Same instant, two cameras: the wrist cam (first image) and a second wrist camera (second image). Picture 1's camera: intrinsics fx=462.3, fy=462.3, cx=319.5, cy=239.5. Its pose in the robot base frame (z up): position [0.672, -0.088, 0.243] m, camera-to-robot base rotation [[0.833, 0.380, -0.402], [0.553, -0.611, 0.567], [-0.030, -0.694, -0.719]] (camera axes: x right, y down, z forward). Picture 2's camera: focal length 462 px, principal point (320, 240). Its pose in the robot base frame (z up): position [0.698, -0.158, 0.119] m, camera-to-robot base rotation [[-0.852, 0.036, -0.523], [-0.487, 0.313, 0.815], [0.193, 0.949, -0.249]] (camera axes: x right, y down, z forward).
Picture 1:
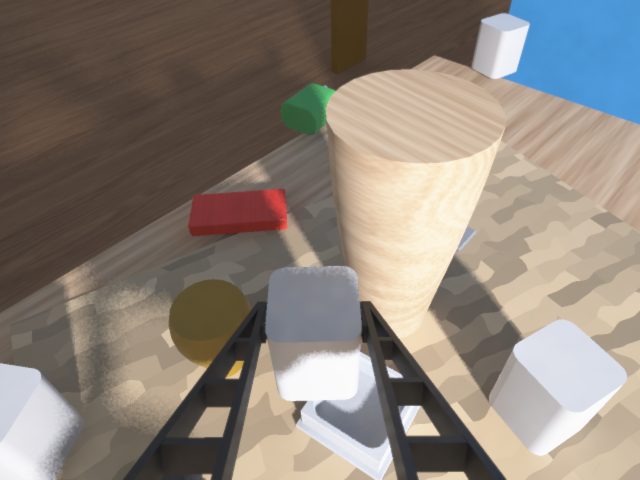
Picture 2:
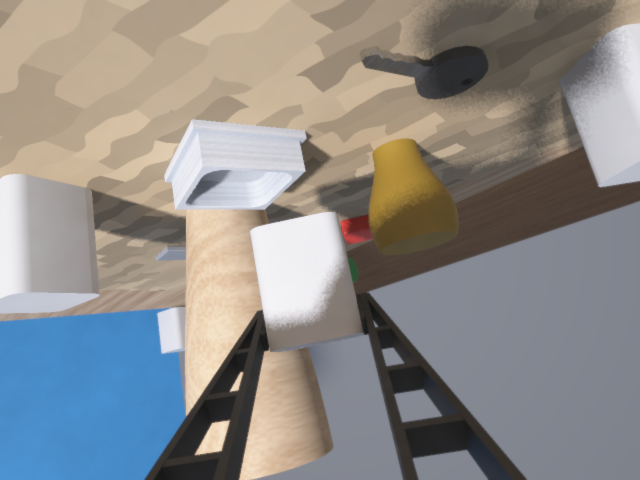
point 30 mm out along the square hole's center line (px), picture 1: (364, 363)
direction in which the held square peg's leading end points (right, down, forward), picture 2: [-0.19, -0.95, 0.25]
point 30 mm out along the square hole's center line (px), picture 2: (250, 268)
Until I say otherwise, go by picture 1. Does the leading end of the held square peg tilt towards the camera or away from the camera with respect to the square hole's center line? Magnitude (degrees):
0°
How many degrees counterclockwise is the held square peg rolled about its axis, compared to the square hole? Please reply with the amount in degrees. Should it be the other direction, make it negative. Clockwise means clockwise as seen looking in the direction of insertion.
34
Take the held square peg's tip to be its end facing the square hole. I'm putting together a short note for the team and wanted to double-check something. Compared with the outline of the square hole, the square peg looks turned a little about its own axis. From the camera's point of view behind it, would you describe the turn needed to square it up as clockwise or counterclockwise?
Clockwise
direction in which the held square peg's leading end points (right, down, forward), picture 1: [0.03, 0.69, 0.72]
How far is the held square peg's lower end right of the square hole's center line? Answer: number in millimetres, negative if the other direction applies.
-19
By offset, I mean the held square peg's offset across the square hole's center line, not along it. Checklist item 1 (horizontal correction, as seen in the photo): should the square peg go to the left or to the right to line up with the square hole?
Right
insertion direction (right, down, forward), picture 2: [-0.19, -0.95, 0.25]
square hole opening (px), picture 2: (238, 190)
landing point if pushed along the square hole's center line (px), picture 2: (289, 187)
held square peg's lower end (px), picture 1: (317, 362)
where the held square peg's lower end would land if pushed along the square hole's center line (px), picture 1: (318, 383)
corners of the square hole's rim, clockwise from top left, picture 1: (349, 351), (413, 387), (377, 453), (309, 409)
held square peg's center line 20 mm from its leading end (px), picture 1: (315, 336)
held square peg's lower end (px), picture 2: (297, 231)
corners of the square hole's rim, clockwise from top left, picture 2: (208, 170), (296, 173), (261, 207), (183, 207)
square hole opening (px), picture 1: (362, 398)
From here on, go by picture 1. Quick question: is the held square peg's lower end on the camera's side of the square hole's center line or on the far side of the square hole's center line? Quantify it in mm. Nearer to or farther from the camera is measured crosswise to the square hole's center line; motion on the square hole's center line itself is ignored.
far side, 6 mm
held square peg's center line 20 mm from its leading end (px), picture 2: (307, 282)
